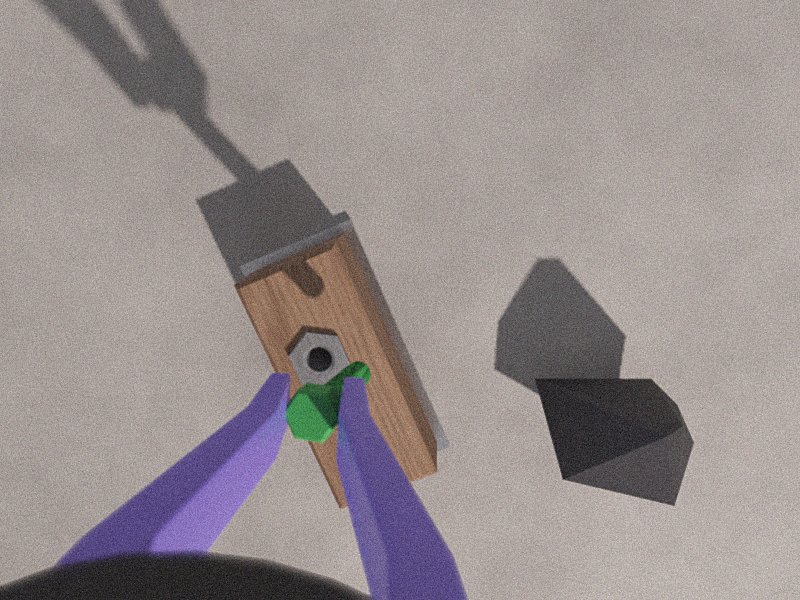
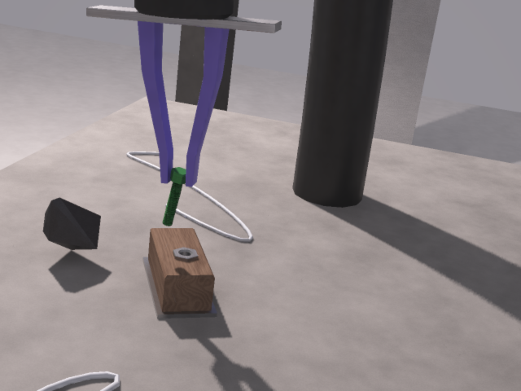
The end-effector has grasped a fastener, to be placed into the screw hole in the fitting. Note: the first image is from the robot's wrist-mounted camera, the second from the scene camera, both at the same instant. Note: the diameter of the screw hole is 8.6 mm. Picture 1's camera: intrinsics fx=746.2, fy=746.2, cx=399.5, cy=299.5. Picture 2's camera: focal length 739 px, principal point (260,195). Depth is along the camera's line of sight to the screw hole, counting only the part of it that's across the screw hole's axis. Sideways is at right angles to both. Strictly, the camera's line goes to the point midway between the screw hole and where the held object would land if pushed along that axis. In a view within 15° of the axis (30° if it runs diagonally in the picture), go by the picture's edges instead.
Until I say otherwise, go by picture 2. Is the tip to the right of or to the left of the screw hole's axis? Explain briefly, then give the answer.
Tip at (167,223), screw hole at (185,252)
Gap along the axis ≈ 22.5 mm
Pushed straight in, it lands at (164,250)
Its miss has a component of 20.8 px to the left
Scale that way ≈ 1.31 px/mm
Offset = 20.8 / 1.31 = 15.9 mm
Final answer: Left
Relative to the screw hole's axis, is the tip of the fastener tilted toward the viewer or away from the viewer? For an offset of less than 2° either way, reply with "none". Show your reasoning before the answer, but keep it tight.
If it were straight, the fastener would be seen about 66° from end-on
It's seen about 61° from end-on
Its rear end leans 66 - 61 = 5° toward the viewer, so its tip points away from the viewer
Final answer: Away
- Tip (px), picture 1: (358,373)
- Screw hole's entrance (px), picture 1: (318,360)
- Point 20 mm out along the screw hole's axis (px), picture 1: (308,379)
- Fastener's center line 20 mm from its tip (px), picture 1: (339,390)
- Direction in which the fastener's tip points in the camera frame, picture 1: [0.21, -0.14, 0.97]
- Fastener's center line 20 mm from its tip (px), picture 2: (173,200)
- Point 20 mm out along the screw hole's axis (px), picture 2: (187,228)
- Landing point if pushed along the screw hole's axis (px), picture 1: (365,353)
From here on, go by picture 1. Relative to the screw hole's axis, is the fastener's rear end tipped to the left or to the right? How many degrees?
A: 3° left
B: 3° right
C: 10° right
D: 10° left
D
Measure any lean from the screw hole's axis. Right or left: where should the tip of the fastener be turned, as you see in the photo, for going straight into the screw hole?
left
